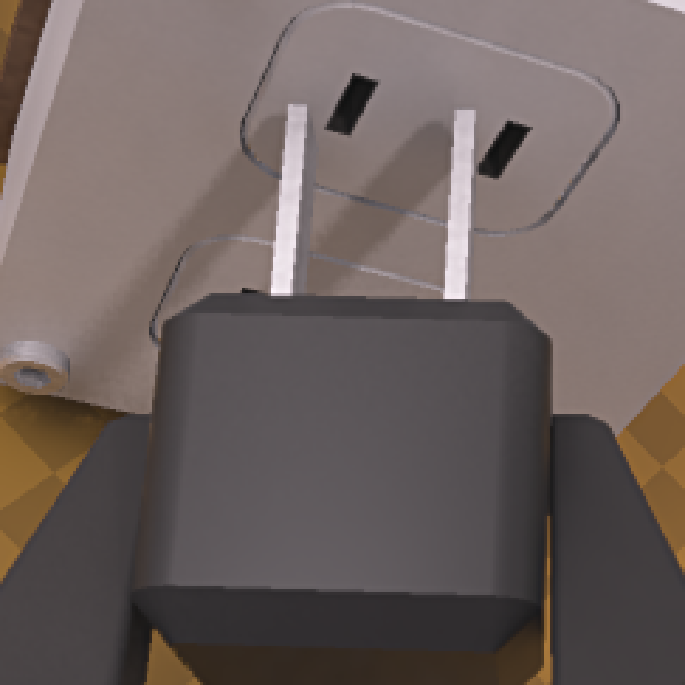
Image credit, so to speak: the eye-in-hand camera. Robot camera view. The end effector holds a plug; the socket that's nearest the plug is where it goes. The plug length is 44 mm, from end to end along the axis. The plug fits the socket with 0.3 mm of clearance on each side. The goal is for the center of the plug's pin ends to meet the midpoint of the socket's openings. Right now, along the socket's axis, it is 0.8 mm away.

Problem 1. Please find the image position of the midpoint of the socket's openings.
[428, 128]
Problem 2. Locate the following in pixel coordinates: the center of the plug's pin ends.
[385, 124]
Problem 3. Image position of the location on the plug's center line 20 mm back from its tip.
[368, 360]
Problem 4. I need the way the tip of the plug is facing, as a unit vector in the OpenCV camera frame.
[0.03, -0.94, 0.34]
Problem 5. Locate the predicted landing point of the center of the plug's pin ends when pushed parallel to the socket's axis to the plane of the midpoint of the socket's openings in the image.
[386, 116]
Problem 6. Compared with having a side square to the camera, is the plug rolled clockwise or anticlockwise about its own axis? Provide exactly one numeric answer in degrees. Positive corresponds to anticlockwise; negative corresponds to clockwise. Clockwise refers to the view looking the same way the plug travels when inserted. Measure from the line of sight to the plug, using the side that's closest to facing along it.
7
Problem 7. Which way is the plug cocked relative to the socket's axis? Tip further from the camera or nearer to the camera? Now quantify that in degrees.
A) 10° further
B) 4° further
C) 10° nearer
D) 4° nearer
C
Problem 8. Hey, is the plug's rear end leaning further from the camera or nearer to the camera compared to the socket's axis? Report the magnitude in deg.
10° further
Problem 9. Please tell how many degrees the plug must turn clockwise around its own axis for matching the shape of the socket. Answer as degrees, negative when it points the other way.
24
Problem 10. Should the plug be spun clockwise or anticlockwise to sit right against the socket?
clockwise
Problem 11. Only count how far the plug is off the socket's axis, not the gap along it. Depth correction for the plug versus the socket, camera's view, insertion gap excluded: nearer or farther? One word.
farther
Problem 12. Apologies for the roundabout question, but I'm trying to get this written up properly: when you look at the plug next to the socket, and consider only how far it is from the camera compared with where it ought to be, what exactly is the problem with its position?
It's too close to the camera
